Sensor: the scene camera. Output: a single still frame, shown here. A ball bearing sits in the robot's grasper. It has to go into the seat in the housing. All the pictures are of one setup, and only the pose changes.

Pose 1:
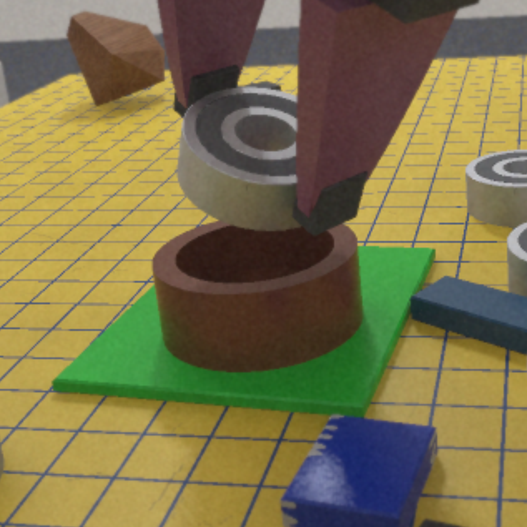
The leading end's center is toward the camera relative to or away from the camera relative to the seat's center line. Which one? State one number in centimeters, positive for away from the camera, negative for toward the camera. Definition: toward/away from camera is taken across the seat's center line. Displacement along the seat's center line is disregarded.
+0.21
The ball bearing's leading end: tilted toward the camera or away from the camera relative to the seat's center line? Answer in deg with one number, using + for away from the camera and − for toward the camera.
+21.1

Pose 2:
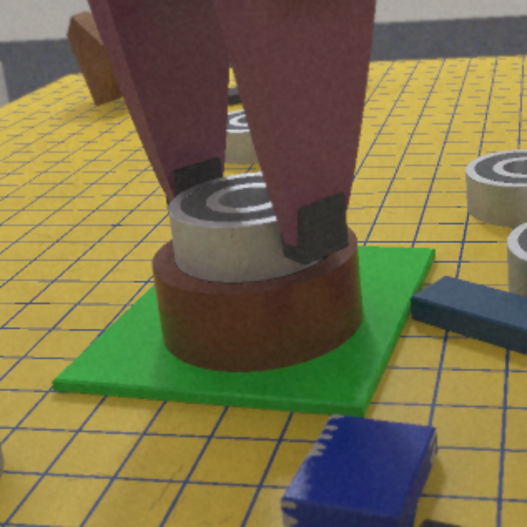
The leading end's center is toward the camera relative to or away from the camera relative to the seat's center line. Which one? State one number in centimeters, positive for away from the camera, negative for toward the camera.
0.00
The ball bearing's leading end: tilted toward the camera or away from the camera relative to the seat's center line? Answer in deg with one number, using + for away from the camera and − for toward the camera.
0.0

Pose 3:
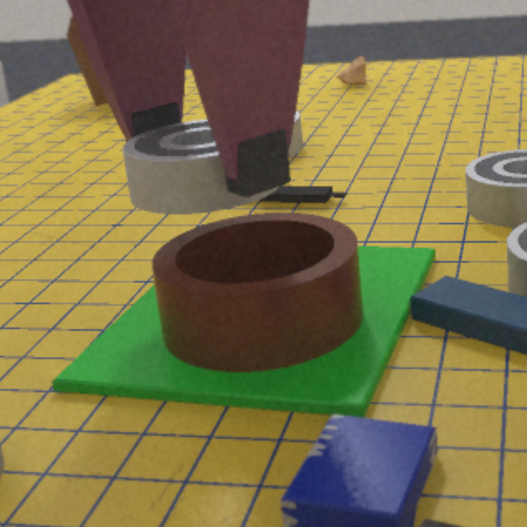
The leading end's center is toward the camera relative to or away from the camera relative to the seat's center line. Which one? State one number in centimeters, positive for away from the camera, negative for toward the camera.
+1.78
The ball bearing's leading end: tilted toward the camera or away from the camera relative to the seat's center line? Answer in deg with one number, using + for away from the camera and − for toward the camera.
-0.7

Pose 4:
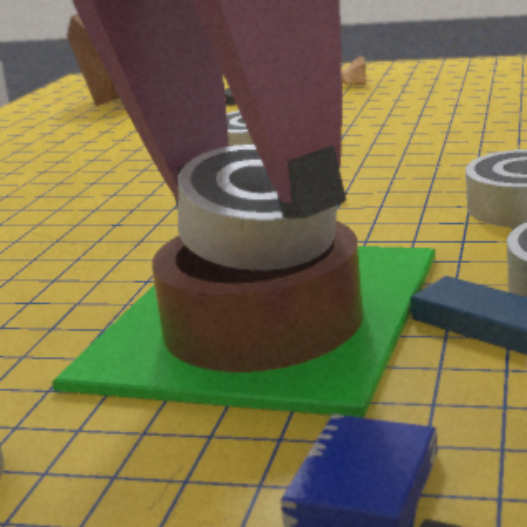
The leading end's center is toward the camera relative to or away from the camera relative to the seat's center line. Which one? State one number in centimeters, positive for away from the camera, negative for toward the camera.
+0.38
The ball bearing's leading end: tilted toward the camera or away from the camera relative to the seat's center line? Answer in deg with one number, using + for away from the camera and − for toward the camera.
+10.1

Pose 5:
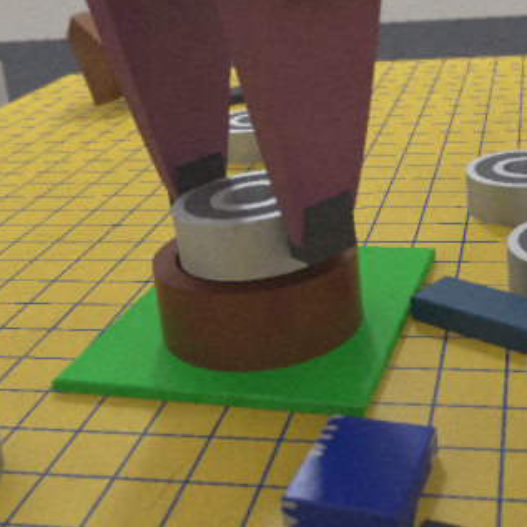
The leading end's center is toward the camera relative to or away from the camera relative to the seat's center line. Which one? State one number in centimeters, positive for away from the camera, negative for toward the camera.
-0.51
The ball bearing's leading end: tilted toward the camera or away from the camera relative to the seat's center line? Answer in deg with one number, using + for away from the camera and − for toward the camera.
-1.4
